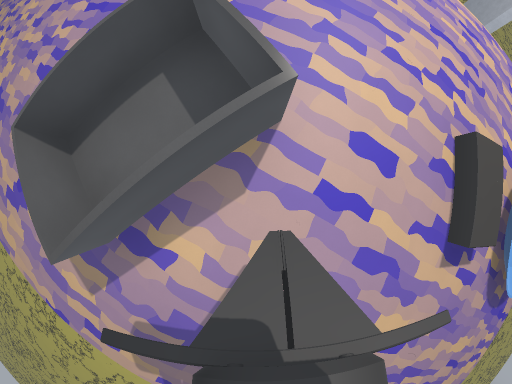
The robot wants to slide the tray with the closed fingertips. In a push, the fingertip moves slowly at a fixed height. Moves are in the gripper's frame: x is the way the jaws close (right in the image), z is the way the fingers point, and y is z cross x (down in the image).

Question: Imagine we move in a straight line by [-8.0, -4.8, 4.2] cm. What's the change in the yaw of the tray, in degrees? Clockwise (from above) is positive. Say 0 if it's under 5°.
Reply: 0

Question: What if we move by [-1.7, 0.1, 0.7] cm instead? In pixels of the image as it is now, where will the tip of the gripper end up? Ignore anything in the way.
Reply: [242, 229]

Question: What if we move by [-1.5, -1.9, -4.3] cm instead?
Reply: [241, 319]
